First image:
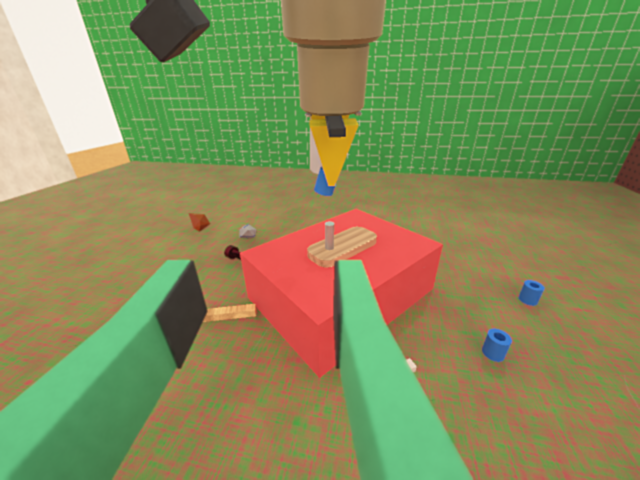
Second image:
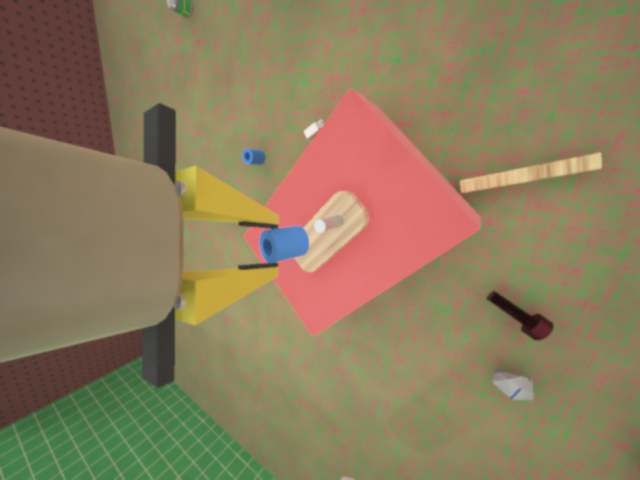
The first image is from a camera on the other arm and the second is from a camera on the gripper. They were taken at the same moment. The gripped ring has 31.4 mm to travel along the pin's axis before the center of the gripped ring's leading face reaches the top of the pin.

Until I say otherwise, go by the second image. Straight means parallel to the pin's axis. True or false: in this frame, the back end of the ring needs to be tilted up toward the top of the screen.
False

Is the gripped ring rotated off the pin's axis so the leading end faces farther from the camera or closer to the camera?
closer

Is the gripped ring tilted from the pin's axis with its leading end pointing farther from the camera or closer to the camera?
closer

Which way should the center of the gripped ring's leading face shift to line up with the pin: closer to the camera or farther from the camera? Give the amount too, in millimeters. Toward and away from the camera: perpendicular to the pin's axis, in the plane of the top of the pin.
4.7 mm farther

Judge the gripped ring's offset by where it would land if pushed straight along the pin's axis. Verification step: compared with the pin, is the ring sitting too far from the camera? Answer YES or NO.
NO
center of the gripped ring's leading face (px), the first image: (323, 191)
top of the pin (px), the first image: (329, 223)
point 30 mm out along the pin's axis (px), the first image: (329, 194)
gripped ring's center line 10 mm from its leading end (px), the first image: (326, 182)
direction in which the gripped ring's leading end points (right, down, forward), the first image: [-0.27, 0.84, 0.46]
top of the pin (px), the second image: (319, 226)
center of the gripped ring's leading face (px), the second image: (299, 240)
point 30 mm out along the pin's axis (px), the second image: (292, 233)
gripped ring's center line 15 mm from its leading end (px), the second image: (277, 245)
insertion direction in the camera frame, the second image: [0.53, -0.21, 0.82]
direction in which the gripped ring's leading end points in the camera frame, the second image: [0.75, -0.18, 0.63]
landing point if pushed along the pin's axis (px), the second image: (327, 231)
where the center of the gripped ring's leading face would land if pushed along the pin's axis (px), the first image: (323, 222)

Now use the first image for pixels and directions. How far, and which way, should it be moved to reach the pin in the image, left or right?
5.9 mm right

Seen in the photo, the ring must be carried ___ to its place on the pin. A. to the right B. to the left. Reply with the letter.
A

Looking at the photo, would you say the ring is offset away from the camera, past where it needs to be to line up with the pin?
Yes

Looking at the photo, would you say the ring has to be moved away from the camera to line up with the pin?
No
